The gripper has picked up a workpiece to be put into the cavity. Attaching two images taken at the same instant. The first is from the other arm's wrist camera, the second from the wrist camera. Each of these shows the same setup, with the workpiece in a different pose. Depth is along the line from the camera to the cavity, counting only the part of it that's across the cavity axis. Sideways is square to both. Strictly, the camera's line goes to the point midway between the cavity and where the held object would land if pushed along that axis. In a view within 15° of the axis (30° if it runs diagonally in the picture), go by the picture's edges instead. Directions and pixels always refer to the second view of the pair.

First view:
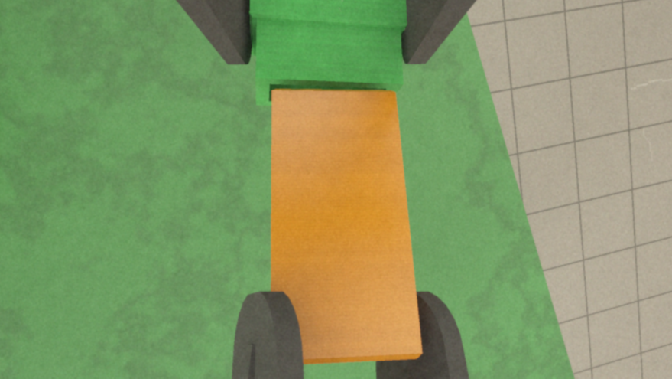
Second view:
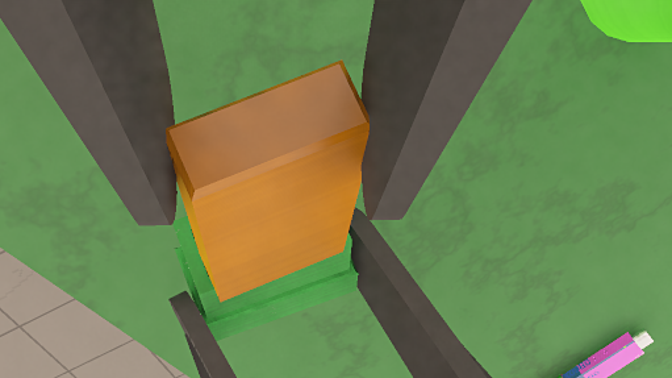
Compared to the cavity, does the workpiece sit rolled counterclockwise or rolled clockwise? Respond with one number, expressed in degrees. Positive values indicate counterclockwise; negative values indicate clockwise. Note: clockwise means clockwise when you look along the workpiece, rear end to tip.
+3

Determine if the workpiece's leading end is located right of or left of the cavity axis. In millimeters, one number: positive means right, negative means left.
+1.4

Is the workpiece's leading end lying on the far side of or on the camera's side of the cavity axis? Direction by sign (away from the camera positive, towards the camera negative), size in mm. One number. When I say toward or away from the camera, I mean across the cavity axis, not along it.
-7.1
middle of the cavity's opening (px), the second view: (261, 230)
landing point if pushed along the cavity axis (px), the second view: (272, 262)

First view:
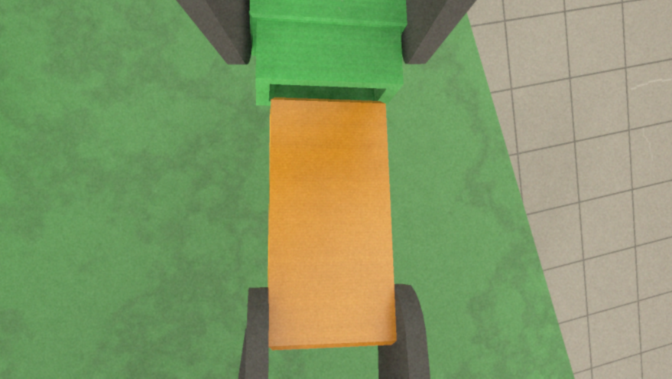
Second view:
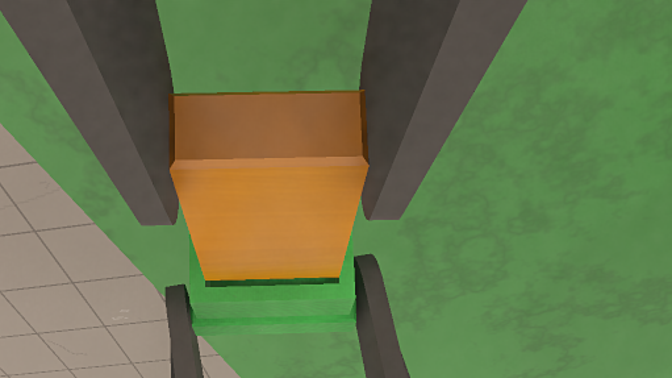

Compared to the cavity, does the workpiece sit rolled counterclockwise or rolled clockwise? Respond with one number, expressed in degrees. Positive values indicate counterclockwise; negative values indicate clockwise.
0

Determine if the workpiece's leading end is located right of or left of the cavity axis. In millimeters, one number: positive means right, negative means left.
0.0

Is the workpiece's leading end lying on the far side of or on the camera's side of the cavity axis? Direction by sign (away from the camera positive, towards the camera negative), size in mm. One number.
0.0
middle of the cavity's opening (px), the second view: (271, 258)
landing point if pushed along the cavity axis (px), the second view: (271, 258)

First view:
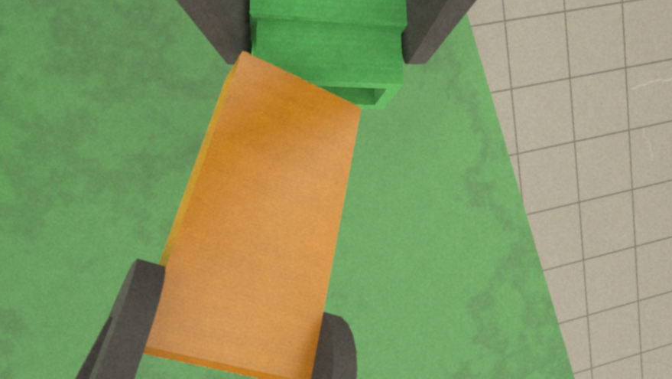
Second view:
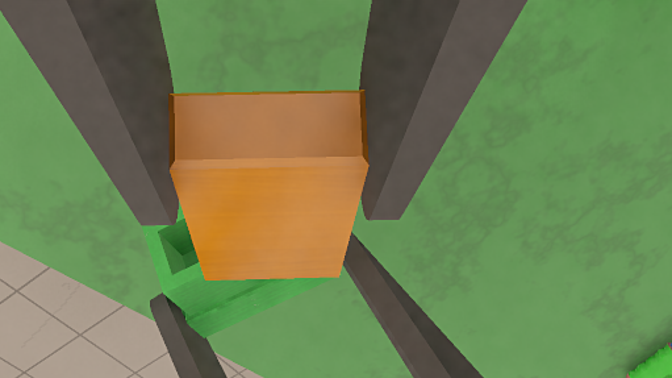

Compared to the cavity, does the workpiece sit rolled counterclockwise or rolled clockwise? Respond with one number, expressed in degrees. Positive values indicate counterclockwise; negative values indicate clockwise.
-19

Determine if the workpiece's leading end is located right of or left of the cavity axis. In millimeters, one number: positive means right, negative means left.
+4.6

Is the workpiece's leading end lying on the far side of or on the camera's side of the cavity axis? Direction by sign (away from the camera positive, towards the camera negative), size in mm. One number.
-15.1
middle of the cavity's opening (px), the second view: (220, 225)
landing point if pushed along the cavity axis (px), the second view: (278, 262)
